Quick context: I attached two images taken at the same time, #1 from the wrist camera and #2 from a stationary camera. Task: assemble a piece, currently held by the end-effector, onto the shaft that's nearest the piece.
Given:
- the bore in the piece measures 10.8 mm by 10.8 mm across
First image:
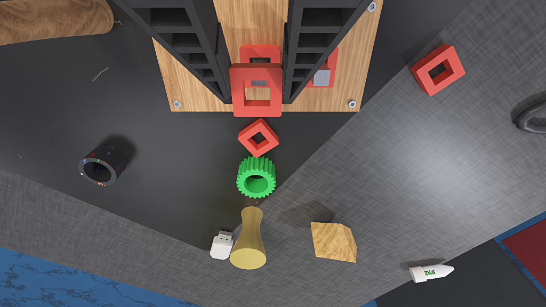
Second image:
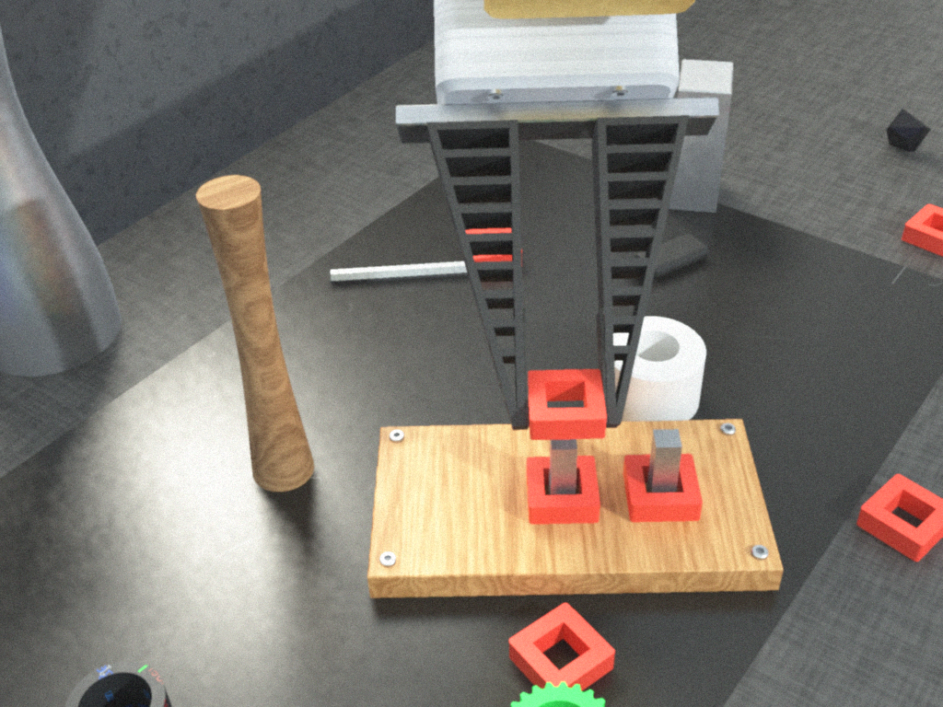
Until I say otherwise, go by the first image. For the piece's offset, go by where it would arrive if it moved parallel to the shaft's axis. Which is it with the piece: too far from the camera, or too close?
Too far from the camera, 1 mm.
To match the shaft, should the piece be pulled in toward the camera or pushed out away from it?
Pulled in
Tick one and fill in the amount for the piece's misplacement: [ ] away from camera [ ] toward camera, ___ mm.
Away from camera, 1 mm
